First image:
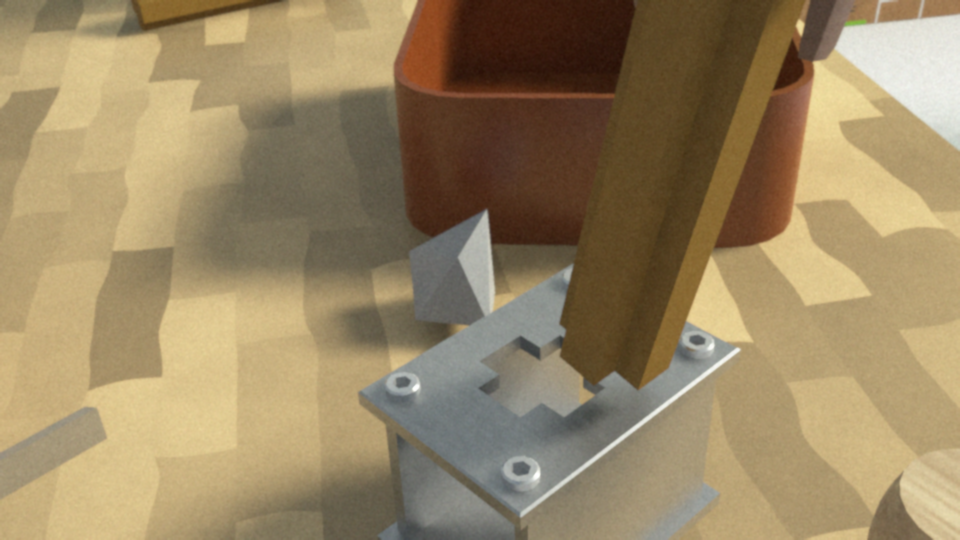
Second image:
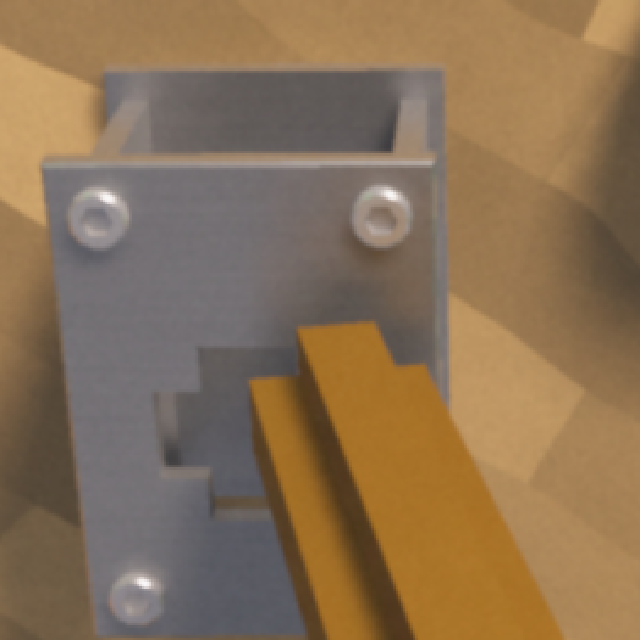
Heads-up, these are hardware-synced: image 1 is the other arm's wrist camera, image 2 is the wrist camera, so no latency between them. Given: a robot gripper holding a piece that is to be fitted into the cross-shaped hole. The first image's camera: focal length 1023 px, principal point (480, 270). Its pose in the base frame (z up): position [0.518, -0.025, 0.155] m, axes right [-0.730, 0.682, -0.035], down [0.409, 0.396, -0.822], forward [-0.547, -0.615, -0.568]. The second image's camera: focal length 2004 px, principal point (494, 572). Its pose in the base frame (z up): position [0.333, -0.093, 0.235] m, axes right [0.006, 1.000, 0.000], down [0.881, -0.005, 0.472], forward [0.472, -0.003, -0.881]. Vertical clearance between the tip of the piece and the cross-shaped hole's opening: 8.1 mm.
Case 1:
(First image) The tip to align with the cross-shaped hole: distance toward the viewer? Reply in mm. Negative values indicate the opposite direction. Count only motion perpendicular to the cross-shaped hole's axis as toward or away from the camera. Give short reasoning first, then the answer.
The first image: tip at (613, 345), cross-shaped hole at (541, 374)
The second image: tip at (338, 407), cross-shaped hole at (252, 435)
Let g be the gap along the axis, d the offset away from the first image's camera, and s the offset to the right in the first image
s ≈ 12.0 mm
In the first image it looks 4.7 mm out along the axis: 0.76 g + 0.65 d - 0.03 s = 4.7
In the second image it looks 7.7 mm across the axis (right is positive): -0.85 d + 0.53 s = 7.7
Solving: g = 8.0 mm, d = -1.6 mm
Answer: -1.6
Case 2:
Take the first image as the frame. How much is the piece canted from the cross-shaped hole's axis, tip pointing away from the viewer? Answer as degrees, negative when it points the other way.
9
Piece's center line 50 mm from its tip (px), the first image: (689, 96)
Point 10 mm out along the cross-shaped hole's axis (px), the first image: (541, 328)
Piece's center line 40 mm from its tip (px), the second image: (413, 595)
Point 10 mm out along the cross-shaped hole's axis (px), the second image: (241, 475)
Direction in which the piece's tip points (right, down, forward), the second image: [-0.22, -0.47, 0.85]
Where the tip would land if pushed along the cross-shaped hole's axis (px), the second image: (343, 376)
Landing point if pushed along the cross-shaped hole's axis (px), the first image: (611, 382)
